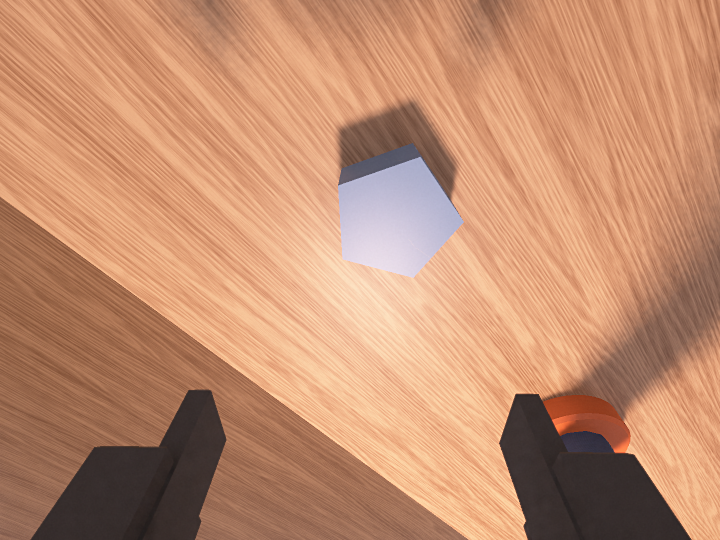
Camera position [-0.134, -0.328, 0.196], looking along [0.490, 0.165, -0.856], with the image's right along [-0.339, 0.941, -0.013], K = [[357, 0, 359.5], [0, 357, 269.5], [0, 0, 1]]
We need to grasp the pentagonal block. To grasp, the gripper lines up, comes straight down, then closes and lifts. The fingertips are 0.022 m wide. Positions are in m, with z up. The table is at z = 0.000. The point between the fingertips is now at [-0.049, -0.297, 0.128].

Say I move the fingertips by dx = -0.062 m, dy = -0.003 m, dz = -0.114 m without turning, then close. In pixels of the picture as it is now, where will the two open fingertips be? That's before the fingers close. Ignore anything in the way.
[316, 131] and [490, 132]

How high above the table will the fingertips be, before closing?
0.014 m

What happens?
It slips out as the fingers close.
